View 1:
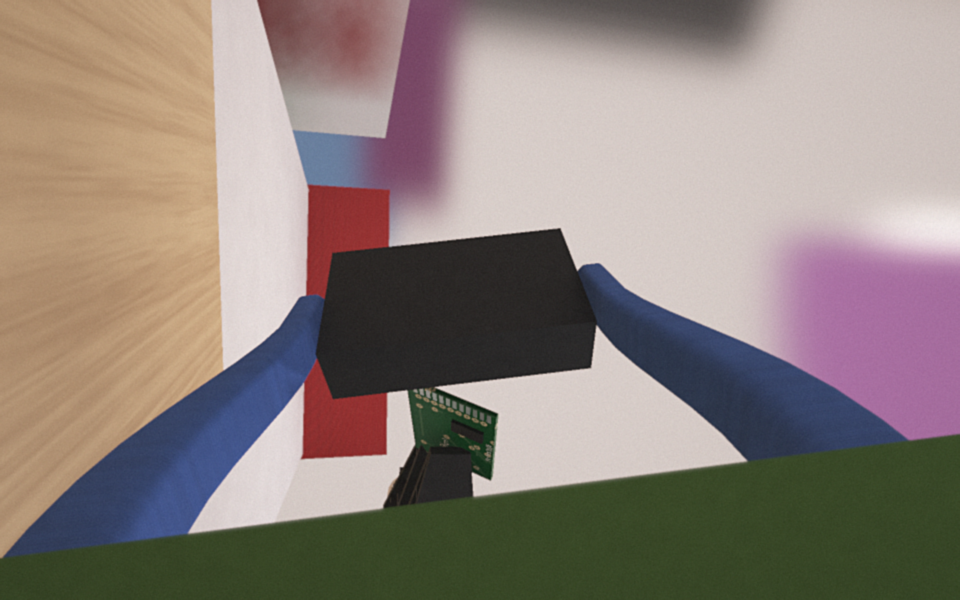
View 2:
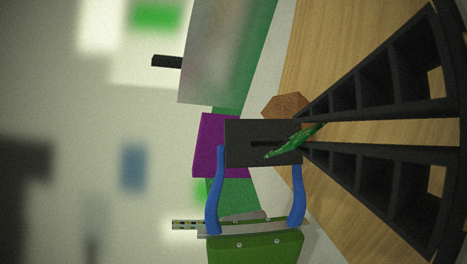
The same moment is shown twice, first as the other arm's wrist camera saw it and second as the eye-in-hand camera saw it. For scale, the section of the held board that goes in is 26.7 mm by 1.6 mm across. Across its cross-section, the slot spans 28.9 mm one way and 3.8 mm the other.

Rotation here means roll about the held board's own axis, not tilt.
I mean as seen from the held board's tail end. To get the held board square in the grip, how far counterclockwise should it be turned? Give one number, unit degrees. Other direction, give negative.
-31
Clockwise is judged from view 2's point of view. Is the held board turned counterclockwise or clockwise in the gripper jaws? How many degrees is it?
counterclockwise, 31 deg
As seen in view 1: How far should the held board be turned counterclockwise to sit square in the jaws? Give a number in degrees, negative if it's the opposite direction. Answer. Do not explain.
31
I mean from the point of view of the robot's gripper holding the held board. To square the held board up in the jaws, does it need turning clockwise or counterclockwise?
clockwise
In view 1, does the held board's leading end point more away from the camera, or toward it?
toward
